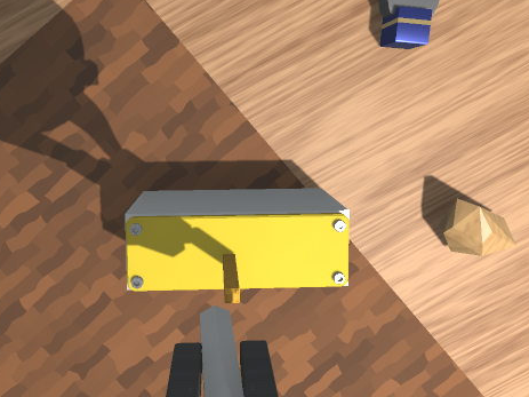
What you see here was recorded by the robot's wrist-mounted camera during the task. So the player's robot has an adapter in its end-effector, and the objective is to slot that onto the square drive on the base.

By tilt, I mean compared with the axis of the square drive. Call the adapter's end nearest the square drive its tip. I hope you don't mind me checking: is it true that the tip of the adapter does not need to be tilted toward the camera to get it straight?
Yes

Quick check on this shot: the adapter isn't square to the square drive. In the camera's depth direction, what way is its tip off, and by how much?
Toward the camera, 12°

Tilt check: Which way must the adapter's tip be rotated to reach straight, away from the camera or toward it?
The tip must be rotated 12° away from the camera.

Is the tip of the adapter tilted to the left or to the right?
The tip is tilted to the left.

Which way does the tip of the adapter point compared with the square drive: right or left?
Left

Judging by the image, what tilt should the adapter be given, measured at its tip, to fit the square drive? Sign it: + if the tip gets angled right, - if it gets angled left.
5°

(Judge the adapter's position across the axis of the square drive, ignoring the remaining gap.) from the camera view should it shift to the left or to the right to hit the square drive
to the right

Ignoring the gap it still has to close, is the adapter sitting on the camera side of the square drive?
No

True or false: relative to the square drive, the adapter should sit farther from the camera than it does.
False

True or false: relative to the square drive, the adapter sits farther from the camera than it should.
True
